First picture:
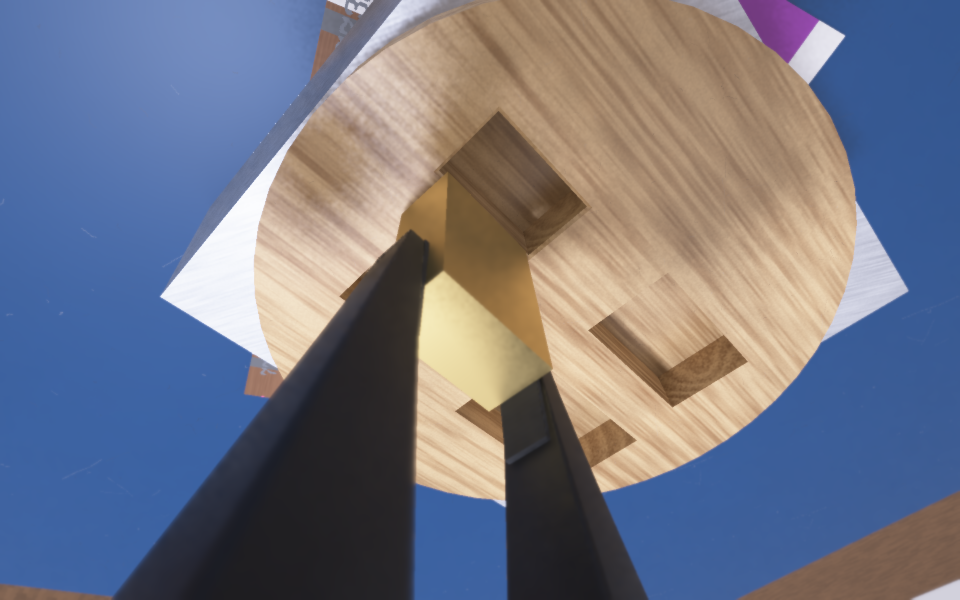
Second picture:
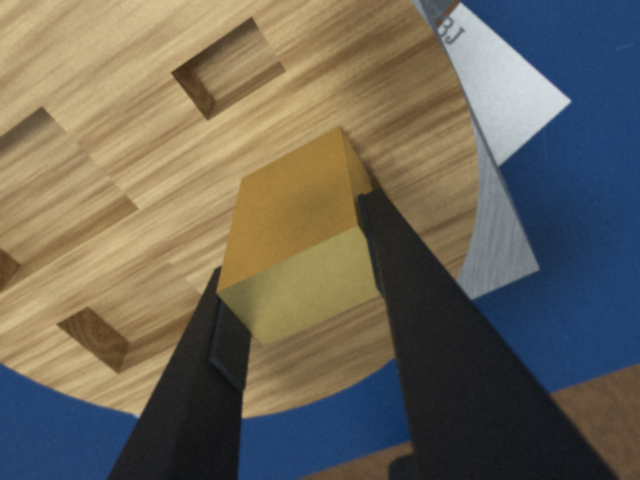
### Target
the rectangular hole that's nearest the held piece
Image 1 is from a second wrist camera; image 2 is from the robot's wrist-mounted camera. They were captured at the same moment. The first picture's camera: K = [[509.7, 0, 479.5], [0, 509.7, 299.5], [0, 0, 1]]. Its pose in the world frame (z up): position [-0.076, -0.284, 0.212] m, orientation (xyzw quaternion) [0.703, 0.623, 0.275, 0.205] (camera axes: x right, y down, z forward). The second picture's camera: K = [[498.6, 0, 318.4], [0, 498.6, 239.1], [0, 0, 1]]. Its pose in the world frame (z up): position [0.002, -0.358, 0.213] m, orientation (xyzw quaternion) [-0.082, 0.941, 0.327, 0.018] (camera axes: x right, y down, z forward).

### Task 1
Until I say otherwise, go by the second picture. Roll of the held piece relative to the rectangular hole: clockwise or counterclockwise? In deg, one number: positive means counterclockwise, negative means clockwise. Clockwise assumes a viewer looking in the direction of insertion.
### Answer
-2
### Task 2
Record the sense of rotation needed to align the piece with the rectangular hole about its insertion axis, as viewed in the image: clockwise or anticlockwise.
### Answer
anticlockwise
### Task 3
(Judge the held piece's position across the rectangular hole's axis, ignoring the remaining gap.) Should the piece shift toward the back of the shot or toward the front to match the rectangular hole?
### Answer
Toward the back
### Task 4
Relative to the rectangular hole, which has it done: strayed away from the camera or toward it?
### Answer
toward
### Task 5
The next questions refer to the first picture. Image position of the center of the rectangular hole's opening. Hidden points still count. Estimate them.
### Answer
(515, 190)
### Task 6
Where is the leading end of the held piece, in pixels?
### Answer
(465, 232)
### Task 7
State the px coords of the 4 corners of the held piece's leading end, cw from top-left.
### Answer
(401, 214), (447, 171), (525, 250), (480, 286)
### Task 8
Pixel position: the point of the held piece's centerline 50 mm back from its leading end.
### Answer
(468, 334)
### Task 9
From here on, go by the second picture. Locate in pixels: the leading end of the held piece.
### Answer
(305, 177)
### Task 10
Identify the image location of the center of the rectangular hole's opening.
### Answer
(332, 221)
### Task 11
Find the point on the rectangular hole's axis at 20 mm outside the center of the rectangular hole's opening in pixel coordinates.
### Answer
(336, 256)
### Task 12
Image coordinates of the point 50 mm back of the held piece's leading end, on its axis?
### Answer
(306, 276)
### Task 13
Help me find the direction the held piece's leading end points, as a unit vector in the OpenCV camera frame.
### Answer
[-0.03, -0.56, 0.83]
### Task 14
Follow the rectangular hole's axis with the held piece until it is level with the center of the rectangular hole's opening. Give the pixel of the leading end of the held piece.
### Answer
(305, 174)
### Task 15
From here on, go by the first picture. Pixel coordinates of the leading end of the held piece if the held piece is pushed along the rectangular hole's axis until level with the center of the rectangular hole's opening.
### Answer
(465, 230)
